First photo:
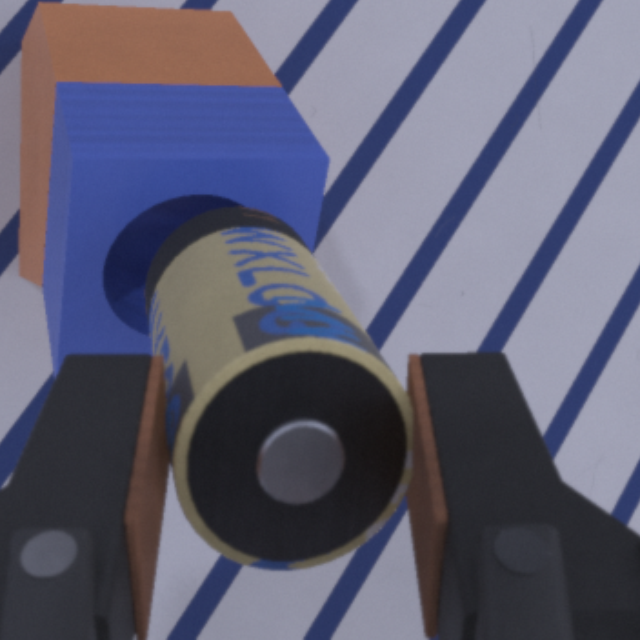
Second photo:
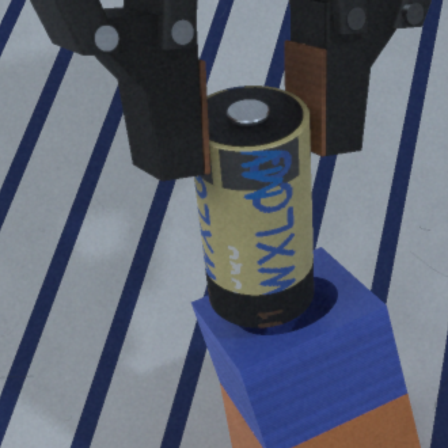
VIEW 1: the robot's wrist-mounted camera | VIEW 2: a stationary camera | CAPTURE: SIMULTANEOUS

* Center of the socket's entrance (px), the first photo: (189, 269)
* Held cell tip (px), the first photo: (231, 289)
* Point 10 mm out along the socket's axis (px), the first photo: (203, 308)
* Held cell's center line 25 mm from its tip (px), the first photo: (259, 358)
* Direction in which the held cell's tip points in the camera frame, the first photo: [-0.20, -0.17, 0.97]
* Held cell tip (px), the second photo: (261, 292)
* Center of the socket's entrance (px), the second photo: (286, 304)
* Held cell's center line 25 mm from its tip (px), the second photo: (255, 210)
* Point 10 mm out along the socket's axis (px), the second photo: (276, 270)
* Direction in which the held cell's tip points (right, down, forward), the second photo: [0.03, 0.73, 0.69]
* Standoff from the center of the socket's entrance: 0.006 m
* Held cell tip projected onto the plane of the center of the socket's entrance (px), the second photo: (267, 313)
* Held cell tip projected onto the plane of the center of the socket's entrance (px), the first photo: (222, 267)
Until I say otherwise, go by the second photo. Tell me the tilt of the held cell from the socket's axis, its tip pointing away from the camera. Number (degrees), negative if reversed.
13
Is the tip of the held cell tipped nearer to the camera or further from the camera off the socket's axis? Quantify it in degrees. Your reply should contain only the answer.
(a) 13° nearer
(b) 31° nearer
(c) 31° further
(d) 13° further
d
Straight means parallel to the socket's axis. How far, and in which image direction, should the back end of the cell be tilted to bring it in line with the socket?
10° to the left
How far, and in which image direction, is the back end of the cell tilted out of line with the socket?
10° to the right
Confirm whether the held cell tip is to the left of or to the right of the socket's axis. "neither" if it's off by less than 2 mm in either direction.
Left
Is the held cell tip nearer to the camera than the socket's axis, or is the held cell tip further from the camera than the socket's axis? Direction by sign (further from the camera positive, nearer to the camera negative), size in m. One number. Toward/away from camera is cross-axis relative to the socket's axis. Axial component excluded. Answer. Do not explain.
-0.001
